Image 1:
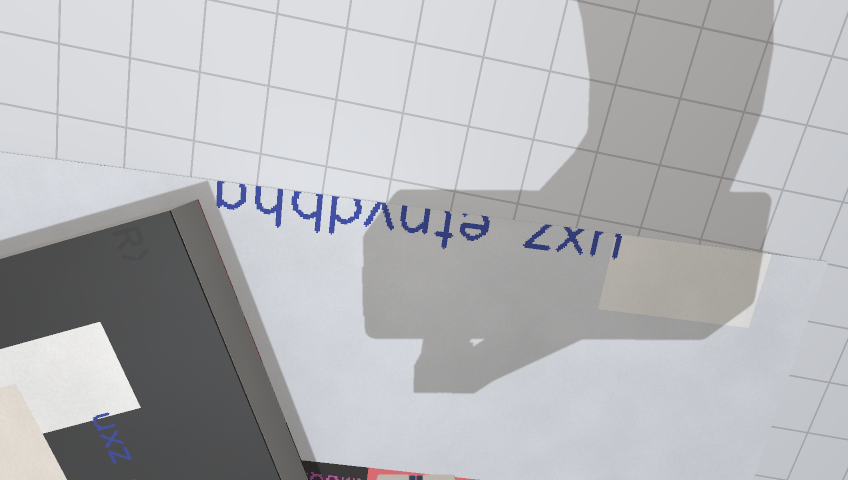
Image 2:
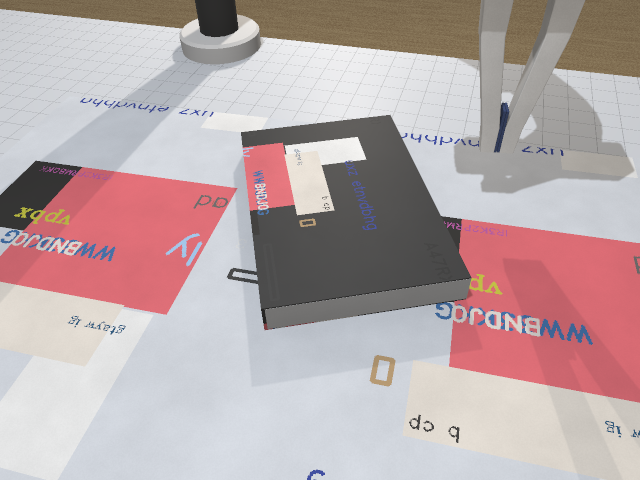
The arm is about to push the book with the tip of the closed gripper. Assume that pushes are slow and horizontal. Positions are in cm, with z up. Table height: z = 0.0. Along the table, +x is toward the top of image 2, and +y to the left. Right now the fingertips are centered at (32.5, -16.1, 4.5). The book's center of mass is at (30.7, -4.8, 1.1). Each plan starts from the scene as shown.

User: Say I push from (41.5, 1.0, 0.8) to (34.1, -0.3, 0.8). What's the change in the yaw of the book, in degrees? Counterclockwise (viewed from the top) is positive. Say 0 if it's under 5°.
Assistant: 11

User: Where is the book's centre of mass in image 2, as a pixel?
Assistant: (338, 204)

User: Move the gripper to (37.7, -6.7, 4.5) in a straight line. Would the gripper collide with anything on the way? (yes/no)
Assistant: no

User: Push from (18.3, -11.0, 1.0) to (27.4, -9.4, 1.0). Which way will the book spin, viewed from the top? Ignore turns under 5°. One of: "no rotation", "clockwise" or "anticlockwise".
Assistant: anticlockwise

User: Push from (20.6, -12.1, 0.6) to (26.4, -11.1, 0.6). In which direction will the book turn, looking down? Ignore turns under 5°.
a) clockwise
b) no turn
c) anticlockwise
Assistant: c

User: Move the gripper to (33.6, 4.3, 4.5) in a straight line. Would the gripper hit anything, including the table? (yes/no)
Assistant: no

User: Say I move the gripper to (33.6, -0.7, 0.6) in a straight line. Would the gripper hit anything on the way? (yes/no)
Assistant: yes

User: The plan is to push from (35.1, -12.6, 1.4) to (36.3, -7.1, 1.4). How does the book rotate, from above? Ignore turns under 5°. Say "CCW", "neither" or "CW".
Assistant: CCW

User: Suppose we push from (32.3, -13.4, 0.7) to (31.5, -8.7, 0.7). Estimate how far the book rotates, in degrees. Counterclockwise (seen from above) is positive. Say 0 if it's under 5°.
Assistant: 0

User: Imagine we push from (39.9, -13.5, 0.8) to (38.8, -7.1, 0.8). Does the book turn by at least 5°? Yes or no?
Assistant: Yes

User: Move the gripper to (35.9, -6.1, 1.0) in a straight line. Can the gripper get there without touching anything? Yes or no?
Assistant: No
